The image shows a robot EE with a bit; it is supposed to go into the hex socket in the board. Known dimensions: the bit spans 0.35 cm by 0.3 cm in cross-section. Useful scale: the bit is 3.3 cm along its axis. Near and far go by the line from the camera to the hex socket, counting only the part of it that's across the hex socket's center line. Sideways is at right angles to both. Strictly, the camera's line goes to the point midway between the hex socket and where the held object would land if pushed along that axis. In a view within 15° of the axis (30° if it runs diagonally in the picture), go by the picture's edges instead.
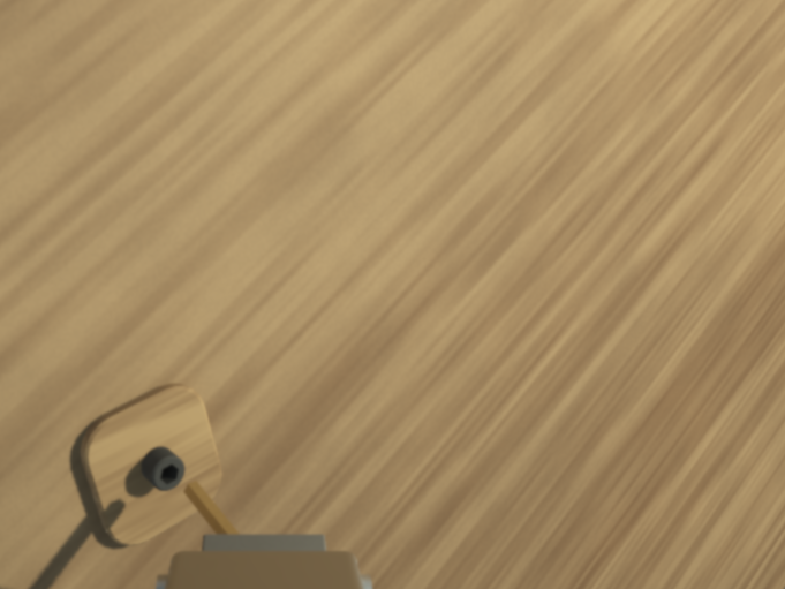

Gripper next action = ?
Tilt the bit's tail end 7.2 degrees up in the image and 8.7 degrees towards the camera, pivoting on its tip. Turn it 10.0 degrees counterclockwise, as seen from its tail end. Shift the bit 1 mm down in the image. Then guide it straight in.
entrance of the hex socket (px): (169, 474)
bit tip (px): (191, 488)
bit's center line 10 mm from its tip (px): (218, 521)
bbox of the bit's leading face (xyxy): [183, 480, 199, 495]
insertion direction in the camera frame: [-0.53, -0.16, 0.83]
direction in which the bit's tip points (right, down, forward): [-0.53, -0.35, 0.78]
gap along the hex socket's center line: 7 mm
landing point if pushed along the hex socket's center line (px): (173, 472)
